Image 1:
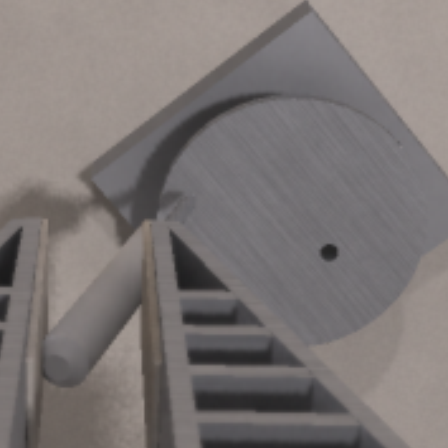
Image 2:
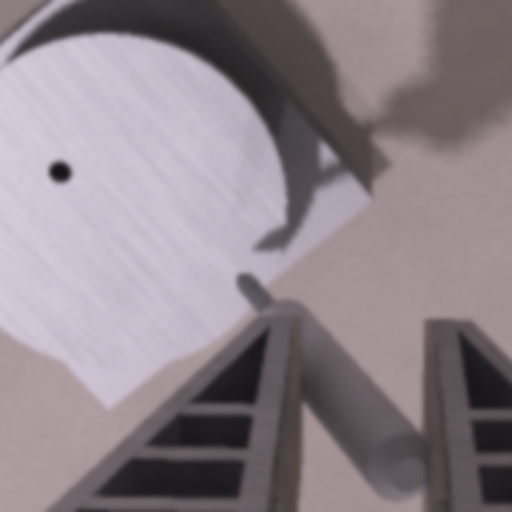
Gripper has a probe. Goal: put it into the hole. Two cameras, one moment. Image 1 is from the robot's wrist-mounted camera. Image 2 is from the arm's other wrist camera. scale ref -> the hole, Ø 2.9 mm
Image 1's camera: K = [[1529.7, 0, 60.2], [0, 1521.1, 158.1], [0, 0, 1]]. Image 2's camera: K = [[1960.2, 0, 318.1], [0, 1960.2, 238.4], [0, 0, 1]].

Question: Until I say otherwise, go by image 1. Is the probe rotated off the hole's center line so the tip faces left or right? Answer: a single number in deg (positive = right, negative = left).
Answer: +17
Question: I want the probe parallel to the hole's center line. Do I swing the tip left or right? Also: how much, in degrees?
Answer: left, 17°
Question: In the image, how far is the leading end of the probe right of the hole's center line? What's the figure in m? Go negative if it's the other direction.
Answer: -0.0187
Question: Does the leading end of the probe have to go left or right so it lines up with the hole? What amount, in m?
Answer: right, 0.0187 m
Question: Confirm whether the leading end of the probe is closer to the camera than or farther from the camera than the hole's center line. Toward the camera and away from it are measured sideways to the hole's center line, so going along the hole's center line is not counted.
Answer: closer
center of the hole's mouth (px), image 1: (329, 252)
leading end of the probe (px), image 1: (195, 195)
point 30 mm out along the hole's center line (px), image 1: (354, 332)
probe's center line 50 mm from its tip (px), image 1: (91, 325)
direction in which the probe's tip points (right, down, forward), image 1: [0.34, -0.31, 0.89]
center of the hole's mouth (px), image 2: (60, 172)
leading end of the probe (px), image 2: (238, 274)
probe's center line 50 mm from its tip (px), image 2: (365, 424)
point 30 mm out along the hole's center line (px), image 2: (23, 245)
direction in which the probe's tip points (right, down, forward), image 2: [-0.29, -0.28, 0.92]
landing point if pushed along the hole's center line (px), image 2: (240, 261)
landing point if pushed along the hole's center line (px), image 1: (193, 184)
